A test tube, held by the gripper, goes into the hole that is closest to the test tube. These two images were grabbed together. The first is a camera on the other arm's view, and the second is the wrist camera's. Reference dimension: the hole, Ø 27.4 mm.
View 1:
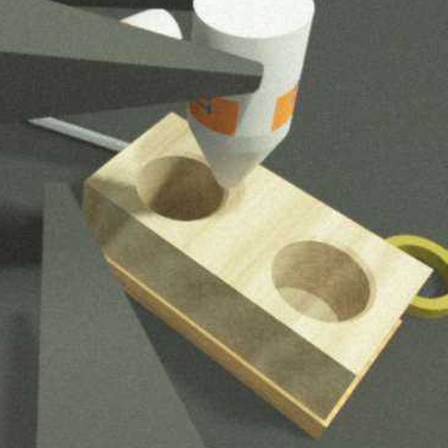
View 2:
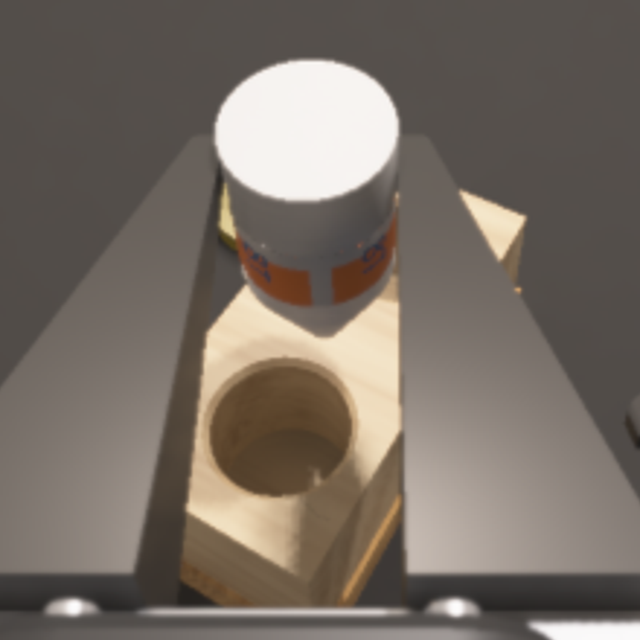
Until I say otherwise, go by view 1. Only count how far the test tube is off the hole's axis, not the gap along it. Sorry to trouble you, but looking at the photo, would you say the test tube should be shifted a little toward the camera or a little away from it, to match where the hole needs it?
away
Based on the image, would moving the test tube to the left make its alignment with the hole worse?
No
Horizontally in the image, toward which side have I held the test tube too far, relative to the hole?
The right.
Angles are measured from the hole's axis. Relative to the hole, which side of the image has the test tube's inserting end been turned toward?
Right
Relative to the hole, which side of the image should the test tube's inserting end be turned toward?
Left
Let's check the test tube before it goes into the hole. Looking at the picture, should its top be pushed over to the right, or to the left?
Right
